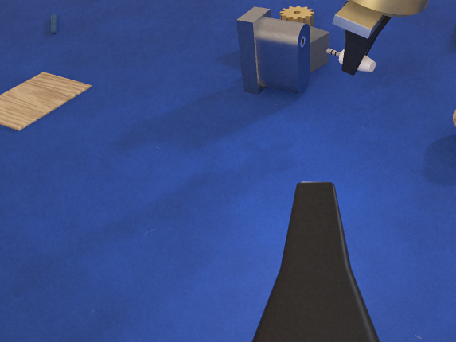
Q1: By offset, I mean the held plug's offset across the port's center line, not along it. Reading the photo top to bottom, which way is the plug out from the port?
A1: Toward the bottom

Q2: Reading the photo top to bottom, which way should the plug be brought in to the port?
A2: Toward the top

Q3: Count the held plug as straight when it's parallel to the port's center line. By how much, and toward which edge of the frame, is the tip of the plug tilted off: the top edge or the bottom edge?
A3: 8° toward the top edge

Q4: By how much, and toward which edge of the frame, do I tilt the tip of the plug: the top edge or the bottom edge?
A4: 8° toward the bottom edge

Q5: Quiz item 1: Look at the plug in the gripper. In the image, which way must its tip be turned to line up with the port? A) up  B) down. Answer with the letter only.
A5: B

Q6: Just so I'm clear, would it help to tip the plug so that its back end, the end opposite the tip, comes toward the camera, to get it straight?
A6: No

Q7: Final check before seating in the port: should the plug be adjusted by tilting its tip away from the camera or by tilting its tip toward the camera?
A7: It should be adjusted by tilting its tip 17° toward the camera.

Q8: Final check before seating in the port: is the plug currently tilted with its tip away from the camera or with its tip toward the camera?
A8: It is tilted with its tip 17° away from the camera.
